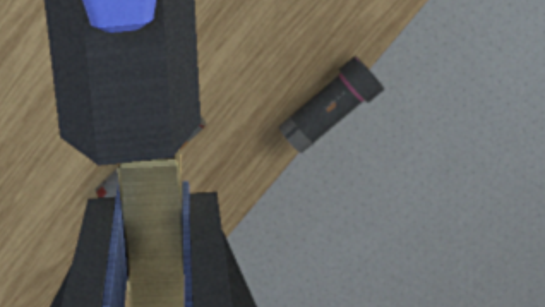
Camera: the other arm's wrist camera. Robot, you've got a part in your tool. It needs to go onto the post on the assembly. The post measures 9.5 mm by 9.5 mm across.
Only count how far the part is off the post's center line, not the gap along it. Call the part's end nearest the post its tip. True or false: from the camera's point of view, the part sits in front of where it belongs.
True

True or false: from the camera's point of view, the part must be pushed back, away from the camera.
True

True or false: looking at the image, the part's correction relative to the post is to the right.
True

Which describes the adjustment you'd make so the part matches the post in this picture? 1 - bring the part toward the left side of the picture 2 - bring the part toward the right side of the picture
2

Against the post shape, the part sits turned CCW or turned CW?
CCW

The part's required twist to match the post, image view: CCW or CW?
CW

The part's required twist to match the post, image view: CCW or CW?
CW
